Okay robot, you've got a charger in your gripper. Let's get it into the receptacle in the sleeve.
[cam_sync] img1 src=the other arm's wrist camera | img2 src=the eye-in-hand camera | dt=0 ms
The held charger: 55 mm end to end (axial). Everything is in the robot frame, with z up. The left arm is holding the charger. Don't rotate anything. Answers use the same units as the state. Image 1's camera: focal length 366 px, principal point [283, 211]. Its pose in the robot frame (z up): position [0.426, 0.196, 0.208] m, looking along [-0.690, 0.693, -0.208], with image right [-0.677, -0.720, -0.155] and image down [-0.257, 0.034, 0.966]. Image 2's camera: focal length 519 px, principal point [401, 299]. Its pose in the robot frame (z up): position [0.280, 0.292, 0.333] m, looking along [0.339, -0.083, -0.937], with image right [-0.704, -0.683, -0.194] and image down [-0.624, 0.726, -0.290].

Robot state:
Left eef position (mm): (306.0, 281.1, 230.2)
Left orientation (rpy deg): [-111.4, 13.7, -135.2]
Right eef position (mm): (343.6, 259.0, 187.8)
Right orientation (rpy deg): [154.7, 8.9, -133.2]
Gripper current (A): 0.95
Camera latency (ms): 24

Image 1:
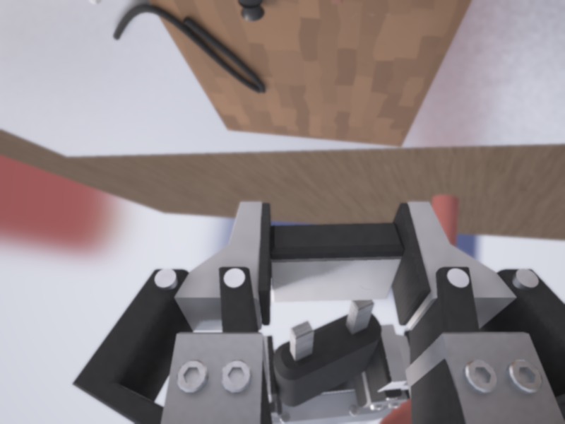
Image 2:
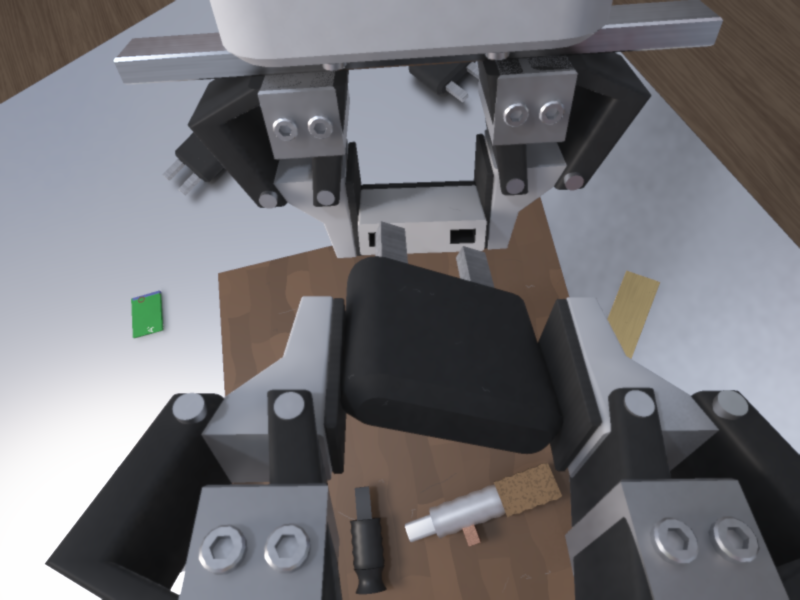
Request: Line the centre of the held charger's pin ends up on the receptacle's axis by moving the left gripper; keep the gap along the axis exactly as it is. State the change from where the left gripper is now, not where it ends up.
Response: (-0.1, 3.5, -3.4)
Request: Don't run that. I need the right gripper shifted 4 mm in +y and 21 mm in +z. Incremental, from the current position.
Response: (0.0, 4.0, 21.0)
